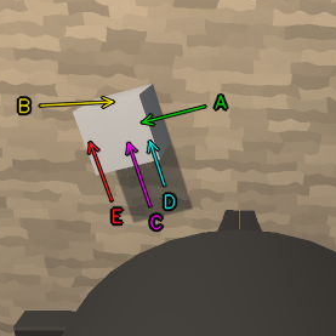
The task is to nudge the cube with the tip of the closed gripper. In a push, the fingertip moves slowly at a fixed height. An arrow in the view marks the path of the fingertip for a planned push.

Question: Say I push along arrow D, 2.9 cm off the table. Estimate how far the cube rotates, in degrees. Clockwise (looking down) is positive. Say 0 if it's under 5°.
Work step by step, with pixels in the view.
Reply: The push goes from [164, 185] to [150, 141].
In the view, it goes mostly up.
The center of mass is at [125, 127].
The push's line passes right of the center of mass.
Pushing up, right of the center of mass, turns it counterclockwise.
Answer: -15
